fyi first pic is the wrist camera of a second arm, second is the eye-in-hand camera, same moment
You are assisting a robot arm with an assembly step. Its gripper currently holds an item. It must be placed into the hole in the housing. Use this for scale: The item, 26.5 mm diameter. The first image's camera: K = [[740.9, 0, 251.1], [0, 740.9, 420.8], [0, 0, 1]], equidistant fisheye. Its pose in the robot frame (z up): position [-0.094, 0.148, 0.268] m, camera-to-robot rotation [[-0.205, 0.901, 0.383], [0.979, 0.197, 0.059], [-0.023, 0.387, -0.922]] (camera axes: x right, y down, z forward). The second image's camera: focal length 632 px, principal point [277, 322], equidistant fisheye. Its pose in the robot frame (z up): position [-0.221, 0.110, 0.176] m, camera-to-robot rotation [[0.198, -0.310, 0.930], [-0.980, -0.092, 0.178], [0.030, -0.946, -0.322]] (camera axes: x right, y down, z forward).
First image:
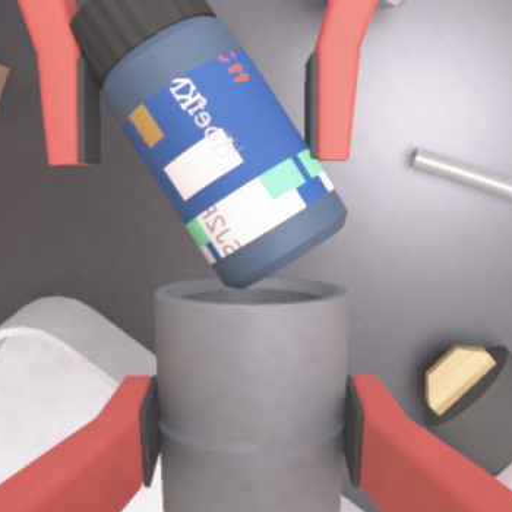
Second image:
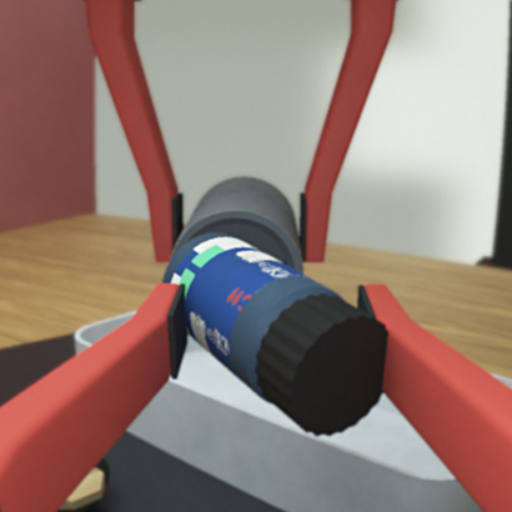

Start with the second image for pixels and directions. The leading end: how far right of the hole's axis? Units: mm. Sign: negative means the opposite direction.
-7.3

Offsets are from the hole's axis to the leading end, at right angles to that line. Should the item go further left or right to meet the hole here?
right

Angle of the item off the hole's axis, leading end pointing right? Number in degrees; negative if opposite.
-32

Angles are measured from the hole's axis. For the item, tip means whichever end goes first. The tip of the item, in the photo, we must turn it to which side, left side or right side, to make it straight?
right
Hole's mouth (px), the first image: [251, 289]
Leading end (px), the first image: [291, 256]
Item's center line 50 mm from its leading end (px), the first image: [145, 33]
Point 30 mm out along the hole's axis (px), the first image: [251, 127]
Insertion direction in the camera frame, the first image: [0.00, 0.95, 0.32]
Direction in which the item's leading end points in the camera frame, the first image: [0.53, 0.81, 0.23]
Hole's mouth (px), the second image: [235, 275]
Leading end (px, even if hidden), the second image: [206, 280]
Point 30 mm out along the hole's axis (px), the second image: [228, 318]
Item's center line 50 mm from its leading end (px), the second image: [321, 361]
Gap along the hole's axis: 6.2 mm
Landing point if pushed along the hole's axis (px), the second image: [208, 273]
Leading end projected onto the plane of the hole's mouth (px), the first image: [291, 289]

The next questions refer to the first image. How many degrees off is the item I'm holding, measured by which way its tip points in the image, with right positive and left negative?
32°

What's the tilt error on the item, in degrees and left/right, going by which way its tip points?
32° right
